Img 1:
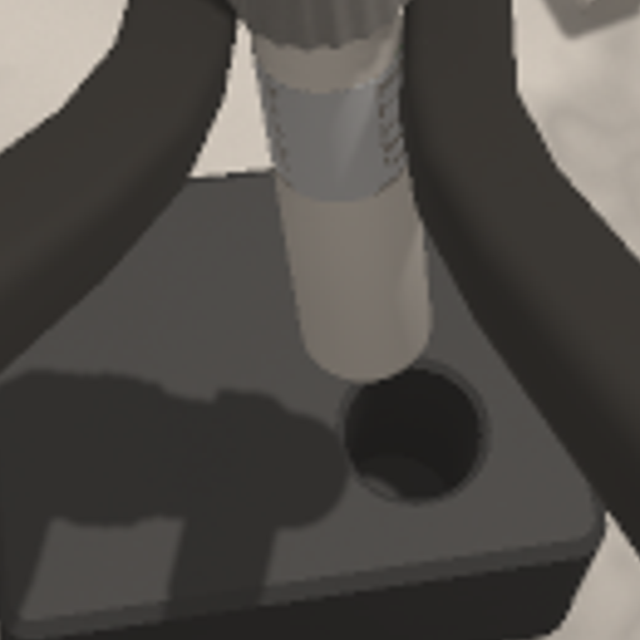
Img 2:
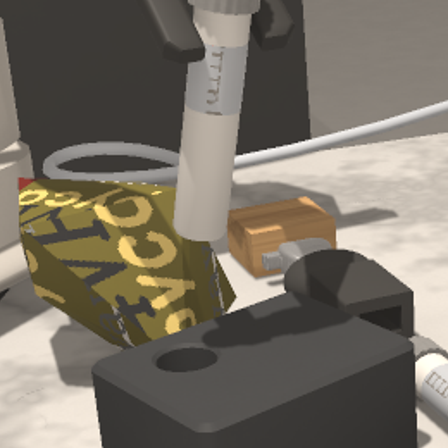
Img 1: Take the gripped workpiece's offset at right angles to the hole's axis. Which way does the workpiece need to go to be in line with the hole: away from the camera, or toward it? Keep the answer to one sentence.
It needs to go away from the camera.

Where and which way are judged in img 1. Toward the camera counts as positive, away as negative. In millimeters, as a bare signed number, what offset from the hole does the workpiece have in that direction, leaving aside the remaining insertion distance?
2.5

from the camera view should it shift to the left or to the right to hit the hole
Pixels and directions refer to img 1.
to the right

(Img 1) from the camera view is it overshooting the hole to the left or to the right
to the left

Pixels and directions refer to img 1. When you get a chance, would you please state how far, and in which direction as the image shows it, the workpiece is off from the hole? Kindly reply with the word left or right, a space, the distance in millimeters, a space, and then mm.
left 5.6 mm

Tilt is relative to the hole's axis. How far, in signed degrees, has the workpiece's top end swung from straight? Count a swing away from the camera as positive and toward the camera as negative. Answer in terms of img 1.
+6°

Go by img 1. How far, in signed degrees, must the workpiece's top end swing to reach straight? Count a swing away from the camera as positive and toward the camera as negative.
-6°

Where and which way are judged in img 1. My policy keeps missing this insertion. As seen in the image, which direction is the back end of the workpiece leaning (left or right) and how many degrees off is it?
Left, 10 degrees

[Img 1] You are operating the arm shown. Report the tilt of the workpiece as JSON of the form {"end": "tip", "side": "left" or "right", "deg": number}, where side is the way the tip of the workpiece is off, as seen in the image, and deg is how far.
{"end": "tip", "side": "right", "deg": 10}

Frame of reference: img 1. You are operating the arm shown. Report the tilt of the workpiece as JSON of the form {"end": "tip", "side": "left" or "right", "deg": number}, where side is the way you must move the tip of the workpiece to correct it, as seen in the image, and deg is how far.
{"end": "tip", "side": "left", "deg": 10}
